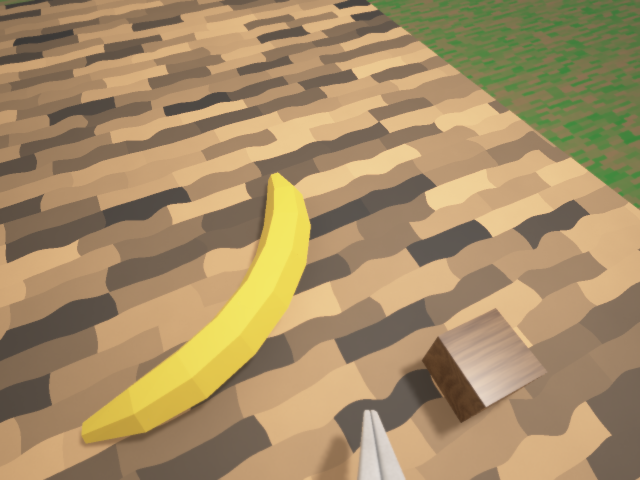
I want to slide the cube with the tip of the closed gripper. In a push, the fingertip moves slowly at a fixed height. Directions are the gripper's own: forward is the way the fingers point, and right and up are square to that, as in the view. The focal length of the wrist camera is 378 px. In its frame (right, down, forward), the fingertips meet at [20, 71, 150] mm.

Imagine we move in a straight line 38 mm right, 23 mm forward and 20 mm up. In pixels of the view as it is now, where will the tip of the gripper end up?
[450, 345]

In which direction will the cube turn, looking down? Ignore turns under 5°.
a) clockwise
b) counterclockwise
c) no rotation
a

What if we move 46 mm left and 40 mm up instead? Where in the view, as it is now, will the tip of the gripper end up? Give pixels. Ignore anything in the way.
[252, 321]

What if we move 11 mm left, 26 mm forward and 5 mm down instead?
[338, 387]

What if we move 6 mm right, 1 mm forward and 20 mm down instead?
[380, 457]

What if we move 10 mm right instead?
[394, 418]
